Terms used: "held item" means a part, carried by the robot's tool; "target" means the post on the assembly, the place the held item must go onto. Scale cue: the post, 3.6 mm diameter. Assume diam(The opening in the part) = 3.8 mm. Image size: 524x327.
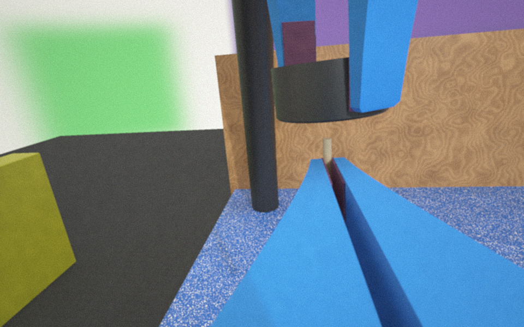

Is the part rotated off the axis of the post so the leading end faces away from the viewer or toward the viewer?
toward
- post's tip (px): (326, 138)
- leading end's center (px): (330, 113)
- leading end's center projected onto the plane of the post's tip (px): (330, 137)
